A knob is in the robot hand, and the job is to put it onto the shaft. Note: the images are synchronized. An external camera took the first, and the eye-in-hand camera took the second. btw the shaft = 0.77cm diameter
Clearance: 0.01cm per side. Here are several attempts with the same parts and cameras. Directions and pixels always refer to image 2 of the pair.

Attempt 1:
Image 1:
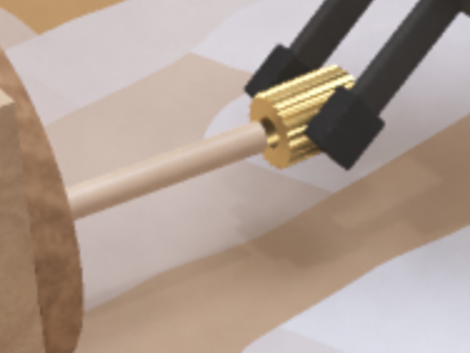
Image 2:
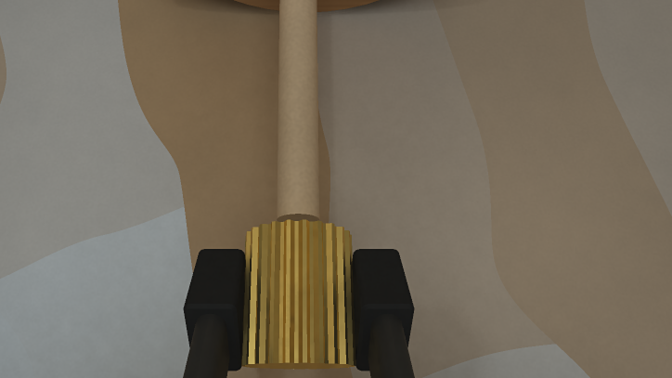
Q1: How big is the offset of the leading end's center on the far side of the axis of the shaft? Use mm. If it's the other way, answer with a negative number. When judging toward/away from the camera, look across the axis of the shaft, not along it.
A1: 0.0

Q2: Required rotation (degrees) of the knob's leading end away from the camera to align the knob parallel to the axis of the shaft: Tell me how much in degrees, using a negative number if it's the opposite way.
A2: -3
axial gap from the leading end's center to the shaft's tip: 3.1 mm

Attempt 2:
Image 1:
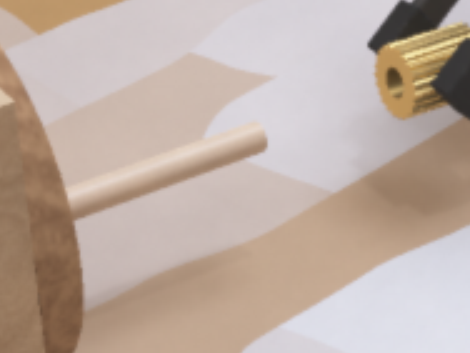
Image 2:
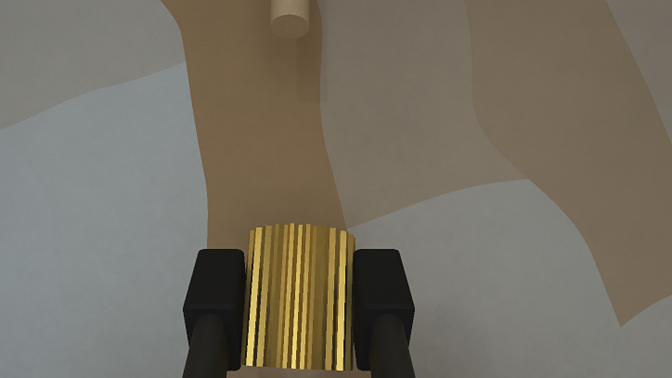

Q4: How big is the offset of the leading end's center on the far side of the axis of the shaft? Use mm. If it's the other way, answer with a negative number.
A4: 0.2

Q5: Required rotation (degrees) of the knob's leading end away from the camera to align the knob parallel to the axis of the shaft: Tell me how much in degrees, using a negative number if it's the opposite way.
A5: 0
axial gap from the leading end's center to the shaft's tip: 42.5 mm

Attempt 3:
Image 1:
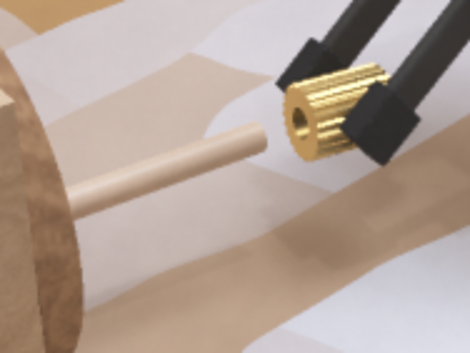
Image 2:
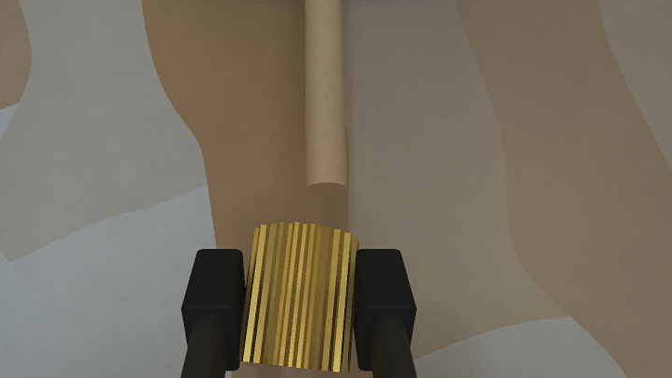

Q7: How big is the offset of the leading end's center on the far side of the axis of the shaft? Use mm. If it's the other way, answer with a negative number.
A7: -2.1

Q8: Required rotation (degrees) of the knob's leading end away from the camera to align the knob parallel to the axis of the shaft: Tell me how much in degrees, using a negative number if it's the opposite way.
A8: 0
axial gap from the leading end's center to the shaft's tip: 9.6 mm

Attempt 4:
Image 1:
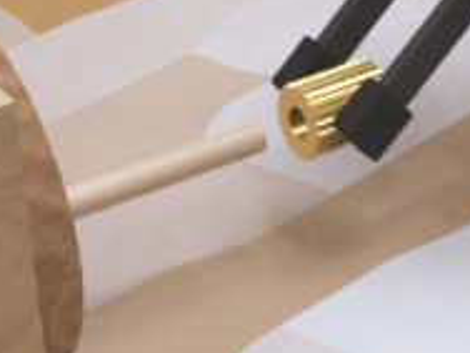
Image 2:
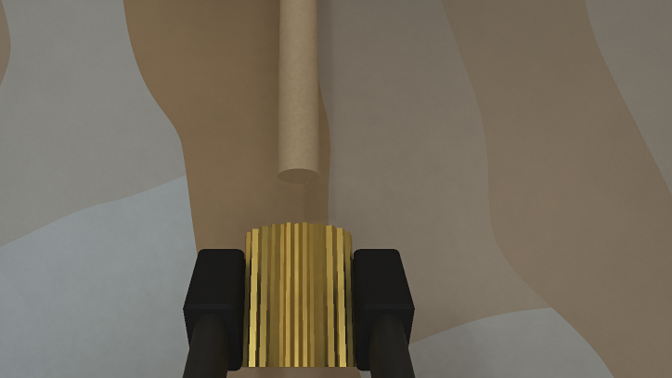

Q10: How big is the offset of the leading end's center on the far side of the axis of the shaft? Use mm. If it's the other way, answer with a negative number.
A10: 0.0

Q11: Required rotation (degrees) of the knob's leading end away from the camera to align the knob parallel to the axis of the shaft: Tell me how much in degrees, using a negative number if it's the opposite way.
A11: 0
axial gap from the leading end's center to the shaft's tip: 11.4 mm

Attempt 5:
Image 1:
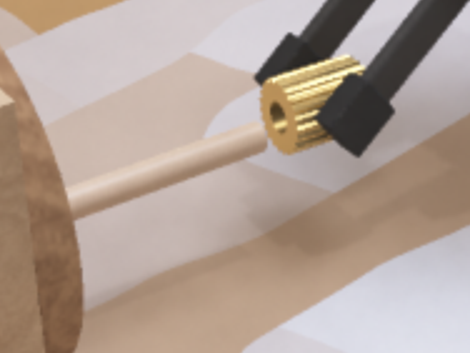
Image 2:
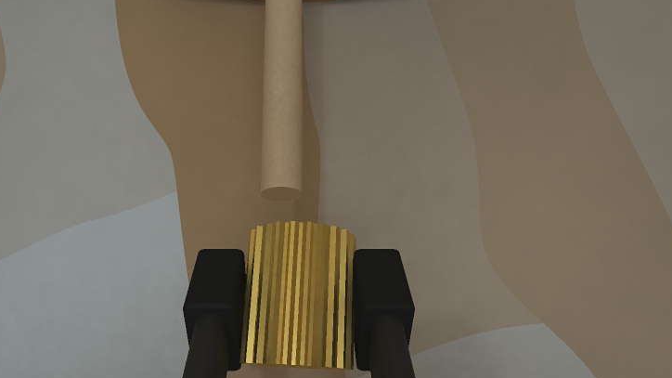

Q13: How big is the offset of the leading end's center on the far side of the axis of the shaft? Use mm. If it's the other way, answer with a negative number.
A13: -0.8

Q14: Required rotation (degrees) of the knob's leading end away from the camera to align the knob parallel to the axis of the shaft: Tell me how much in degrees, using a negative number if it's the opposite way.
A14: 0
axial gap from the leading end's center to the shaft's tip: 8.3 mm

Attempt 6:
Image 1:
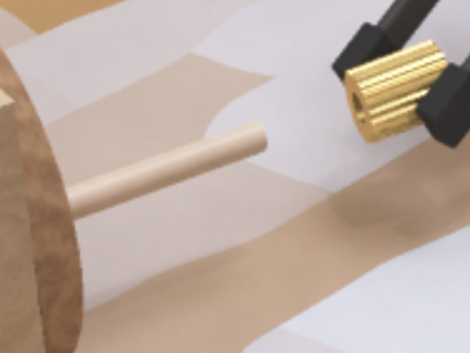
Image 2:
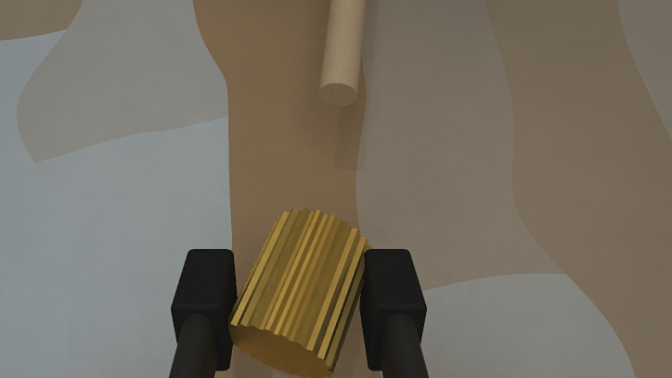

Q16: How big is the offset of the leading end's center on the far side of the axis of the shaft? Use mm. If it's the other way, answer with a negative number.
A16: 2.2

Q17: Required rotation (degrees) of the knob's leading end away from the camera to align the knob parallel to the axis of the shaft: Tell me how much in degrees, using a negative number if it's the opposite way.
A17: -11
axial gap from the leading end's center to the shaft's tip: 29.9 mm
